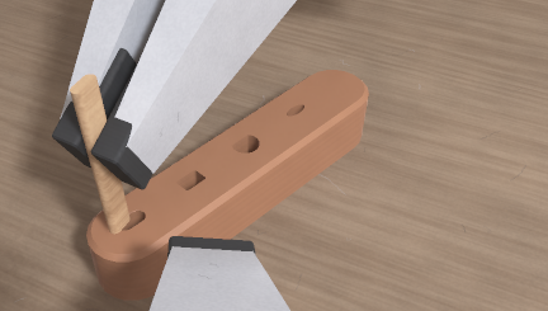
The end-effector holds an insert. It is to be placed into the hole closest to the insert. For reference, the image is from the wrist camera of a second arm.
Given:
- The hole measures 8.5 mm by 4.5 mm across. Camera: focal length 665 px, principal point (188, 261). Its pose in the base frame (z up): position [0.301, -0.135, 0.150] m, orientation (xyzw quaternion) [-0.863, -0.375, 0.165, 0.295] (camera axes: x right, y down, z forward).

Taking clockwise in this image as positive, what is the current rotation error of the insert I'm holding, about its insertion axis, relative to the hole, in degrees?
-16°

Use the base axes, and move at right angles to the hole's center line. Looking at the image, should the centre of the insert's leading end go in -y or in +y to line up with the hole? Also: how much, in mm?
+y, 3 mm

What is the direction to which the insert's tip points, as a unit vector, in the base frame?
[0.01, 0.03, -1.00]

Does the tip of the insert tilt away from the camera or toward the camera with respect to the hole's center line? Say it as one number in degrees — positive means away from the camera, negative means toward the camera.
0

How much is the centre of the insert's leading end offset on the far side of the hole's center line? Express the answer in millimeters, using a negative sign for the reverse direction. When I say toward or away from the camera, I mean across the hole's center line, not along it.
-1

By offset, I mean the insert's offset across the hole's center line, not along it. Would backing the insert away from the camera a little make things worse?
No

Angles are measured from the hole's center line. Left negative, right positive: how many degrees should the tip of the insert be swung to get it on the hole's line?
-2°

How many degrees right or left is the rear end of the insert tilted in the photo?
2° left.

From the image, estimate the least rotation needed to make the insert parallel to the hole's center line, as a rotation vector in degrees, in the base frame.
[-2, 0, 0]
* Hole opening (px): (131, 220)
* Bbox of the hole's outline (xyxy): [117, 210, 145, 230]
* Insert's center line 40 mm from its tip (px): (89, 105)
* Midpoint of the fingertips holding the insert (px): (98, 164)
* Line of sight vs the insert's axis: 43°
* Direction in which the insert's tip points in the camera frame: [0.09, 0.62, 0.78]

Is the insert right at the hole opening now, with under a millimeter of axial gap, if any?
Yes
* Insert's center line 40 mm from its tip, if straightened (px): (93, 103)
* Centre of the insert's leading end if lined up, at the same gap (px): (131, 219)
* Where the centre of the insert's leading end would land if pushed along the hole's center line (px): (119, 224)
